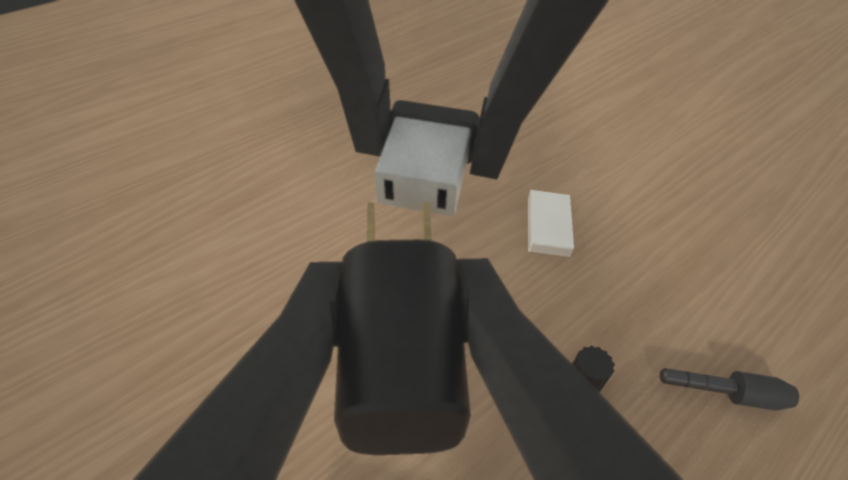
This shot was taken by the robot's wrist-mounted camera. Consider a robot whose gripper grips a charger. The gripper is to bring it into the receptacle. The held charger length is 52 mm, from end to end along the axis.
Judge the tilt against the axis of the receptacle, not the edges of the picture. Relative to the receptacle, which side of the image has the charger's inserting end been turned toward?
Left
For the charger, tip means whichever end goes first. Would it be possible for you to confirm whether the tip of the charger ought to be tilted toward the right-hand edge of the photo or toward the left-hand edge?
It ought to be tilted toward the right-hand edge.
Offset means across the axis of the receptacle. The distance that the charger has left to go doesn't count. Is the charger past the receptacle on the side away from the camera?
Yes
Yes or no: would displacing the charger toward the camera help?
Yes
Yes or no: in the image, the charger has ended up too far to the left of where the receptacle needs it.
Yes
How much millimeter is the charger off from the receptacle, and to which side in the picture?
2.7 mm to the left
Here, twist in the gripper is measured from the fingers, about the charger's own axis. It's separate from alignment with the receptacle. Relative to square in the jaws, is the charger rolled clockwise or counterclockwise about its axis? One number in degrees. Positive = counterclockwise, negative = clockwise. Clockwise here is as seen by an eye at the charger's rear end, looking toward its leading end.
0
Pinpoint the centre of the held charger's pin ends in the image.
(398,209)
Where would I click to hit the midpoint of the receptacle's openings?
(415,194)
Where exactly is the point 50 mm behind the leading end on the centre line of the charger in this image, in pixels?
(402,423)
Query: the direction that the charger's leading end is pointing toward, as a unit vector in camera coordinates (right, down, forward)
[-0.04, -0.81, 0.58]
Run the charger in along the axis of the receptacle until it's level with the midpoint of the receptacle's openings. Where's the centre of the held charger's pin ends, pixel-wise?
(402,198)
